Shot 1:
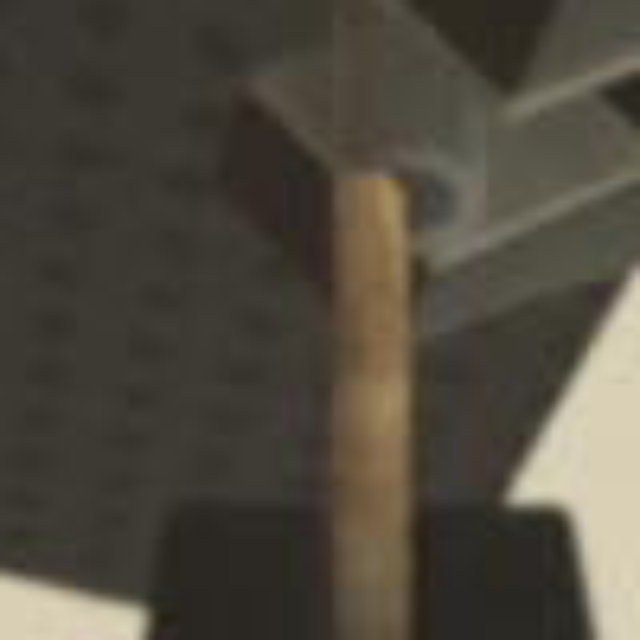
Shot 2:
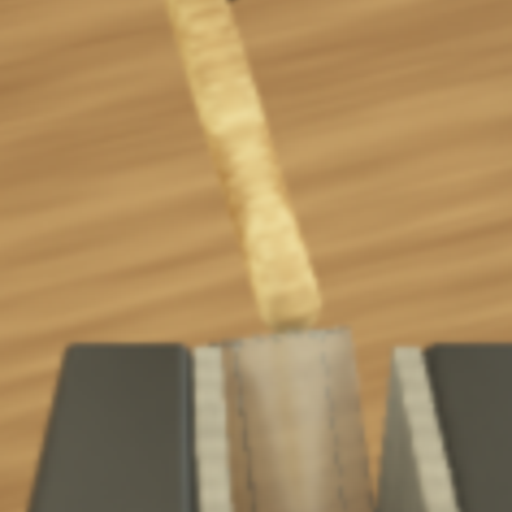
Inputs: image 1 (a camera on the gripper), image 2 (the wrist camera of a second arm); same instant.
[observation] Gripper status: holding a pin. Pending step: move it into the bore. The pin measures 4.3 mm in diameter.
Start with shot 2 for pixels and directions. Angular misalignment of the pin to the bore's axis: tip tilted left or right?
Right
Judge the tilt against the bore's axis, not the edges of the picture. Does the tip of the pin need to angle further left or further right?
Further left
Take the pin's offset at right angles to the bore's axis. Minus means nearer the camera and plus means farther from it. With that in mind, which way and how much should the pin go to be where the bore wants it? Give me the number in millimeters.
-3.4 mm
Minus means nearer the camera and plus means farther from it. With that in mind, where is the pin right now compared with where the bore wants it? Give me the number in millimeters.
+3.4 mm
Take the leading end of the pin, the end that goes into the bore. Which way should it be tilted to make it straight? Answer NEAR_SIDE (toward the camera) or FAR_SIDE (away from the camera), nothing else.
NEAR_SIDE
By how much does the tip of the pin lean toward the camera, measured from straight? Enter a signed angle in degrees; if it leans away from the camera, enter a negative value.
-4°
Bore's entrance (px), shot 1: (409, 203)
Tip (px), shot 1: (370, 176)
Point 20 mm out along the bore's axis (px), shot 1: (414, 455)
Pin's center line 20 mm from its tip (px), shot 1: (370, 464)
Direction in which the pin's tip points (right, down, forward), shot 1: [0.00, -0.92, 0.39]
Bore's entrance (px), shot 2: (277, 337)
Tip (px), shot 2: (298, 333)
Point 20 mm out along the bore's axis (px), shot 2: (242, 49)
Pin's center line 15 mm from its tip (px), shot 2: (235, 128)
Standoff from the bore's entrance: 0.2 mm
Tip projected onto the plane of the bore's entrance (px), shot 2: (298, 337)
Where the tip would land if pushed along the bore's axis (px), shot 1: (370, 174)
